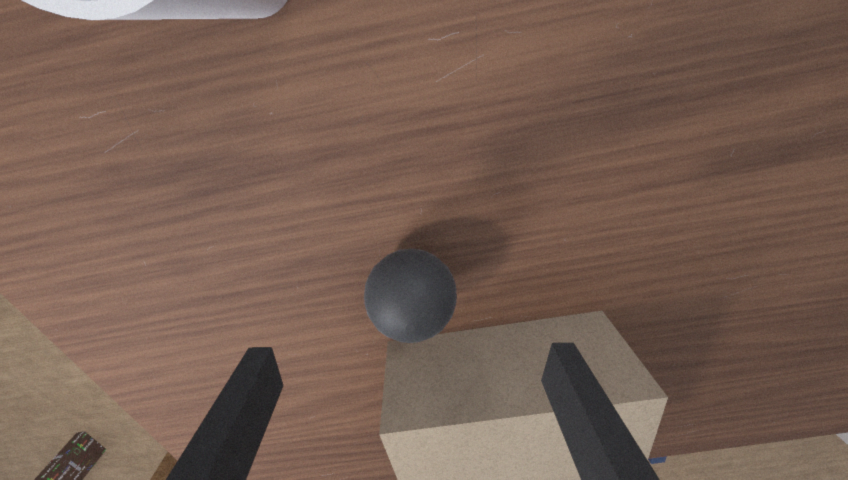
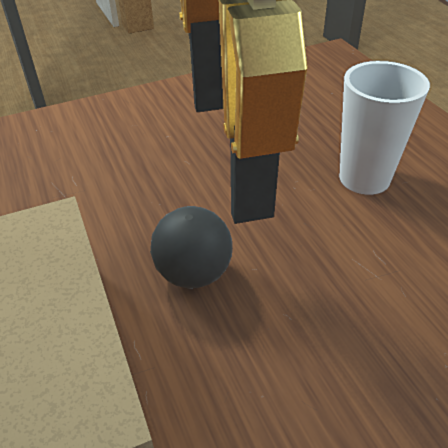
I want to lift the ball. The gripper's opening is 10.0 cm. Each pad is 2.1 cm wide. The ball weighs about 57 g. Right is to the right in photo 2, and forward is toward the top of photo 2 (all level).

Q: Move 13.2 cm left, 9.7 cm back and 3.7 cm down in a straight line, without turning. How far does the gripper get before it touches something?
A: About 13.9 cm
